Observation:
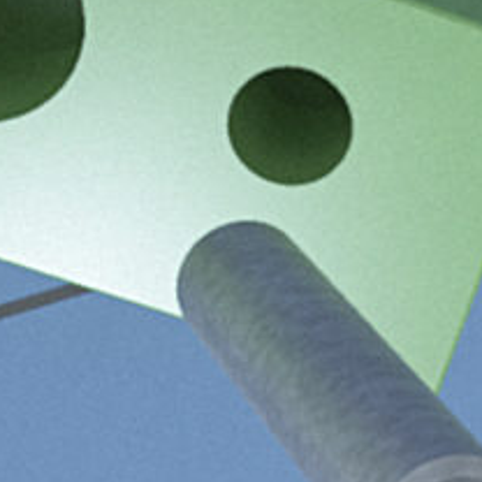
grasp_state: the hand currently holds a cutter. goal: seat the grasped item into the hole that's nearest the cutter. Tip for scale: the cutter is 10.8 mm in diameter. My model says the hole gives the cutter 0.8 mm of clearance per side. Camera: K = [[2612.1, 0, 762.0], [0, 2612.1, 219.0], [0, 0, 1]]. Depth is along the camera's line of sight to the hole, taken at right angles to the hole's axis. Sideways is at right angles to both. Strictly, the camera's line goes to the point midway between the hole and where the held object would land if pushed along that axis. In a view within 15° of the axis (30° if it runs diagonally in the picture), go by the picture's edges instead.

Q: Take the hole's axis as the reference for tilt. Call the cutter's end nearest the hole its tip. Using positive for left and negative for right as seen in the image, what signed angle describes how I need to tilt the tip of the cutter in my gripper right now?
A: -22°
